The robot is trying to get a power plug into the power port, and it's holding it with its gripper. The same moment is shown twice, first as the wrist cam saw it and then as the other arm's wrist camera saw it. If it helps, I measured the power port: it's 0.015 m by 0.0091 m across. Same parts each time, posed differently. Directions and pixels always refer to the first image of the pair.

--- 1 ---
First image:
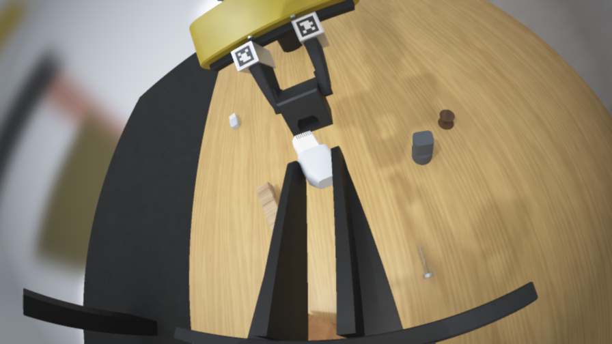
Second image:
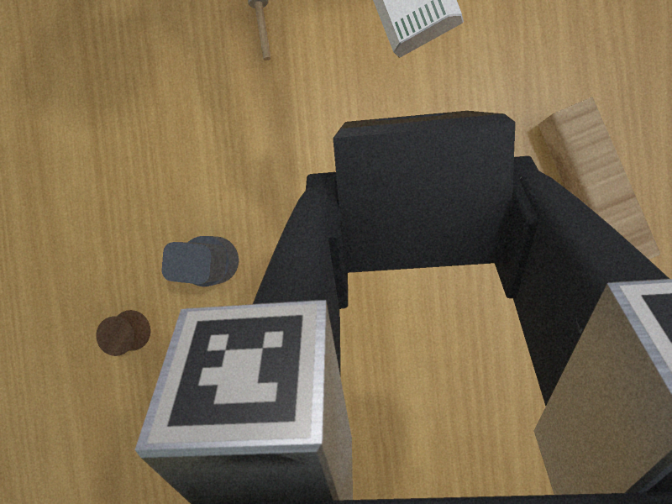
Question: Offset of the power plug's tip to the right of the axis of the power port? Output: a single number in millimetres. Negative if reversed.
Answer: -2.8

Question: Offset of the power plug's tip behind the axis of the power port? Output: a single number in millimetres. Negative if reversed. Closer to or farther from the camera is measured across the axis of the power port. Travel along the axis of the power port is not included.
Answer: 2.7

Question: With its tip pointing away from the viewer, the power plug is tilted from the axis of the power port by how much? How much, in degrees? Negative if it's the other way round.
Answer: -5

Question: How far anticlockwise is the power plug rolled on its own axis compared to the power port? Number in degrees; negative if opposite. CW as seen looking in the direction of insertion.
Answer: -15

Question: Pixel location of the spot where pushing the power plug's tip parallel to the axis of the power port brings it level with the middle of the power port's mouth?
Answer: [303, 126]

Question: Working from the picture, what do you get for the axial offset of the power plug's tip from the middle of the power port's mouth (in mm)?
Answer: 15.1

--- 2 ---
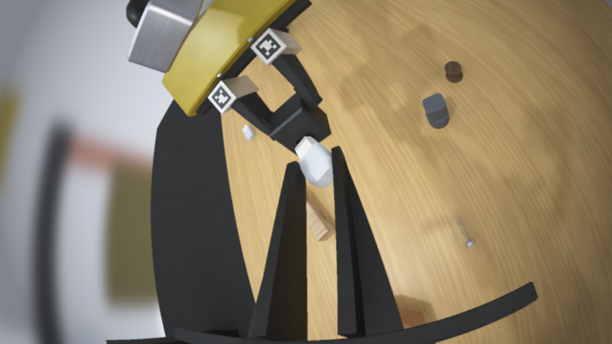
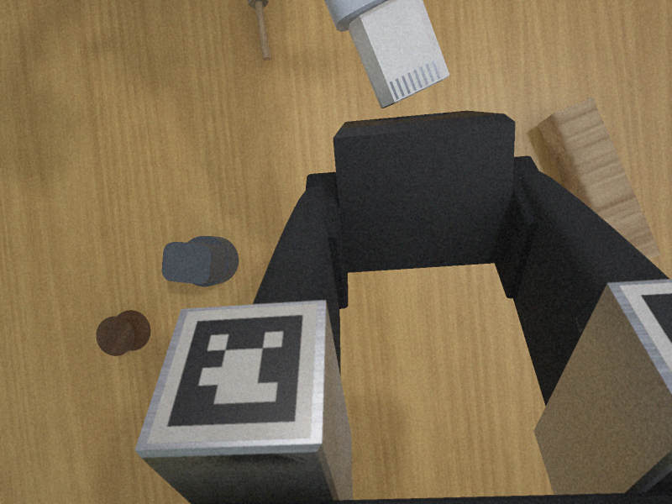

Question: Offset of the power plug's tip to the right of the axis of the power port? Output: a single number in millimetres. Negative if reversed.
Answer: -1.5

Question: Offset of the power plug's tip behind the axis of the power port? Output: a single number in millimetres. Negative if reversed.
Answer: -0.7

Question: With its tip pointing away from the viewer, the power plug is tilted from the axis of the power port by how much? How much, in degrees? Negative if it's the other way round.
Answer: 13

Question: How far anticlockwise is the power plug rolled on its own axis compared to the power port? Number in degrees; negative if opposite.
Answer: 3

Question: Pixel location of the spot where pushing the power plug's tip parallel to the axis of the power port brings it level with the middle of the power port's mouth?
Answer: [303, 140]

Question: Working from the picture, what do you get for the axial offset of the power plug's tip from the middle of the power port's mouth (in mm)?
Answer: 4.6
